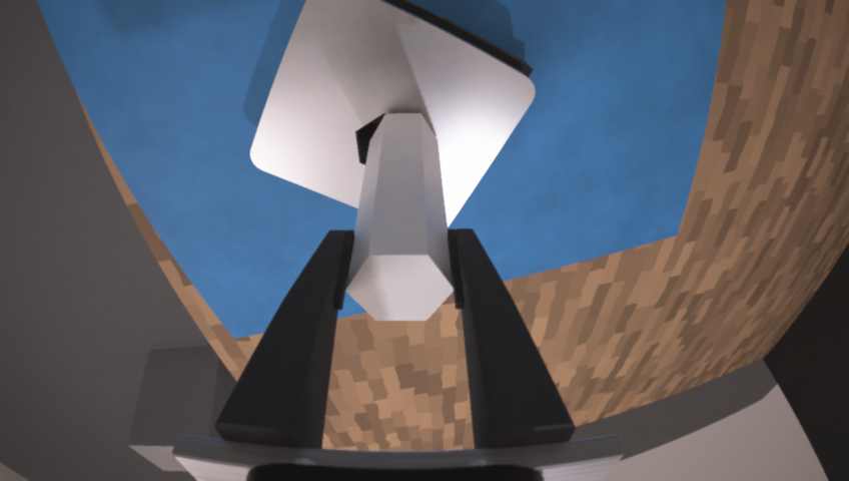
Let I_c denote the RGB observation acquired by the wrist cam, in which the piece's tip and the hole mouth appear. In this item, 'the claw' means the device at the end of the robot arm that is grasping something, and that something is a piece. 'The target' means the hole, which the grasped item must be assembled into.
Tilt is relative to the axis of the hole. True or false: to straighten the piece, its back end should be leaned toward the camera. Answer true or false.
true
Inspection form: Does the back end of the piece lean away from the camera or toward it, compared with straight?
The back end leans 2.2° away from the camera.
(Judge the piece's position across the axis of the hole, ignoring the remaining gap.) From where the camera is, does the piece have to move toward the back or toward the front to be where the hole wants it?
back
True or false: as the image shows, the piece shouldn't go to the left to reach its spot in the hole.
False
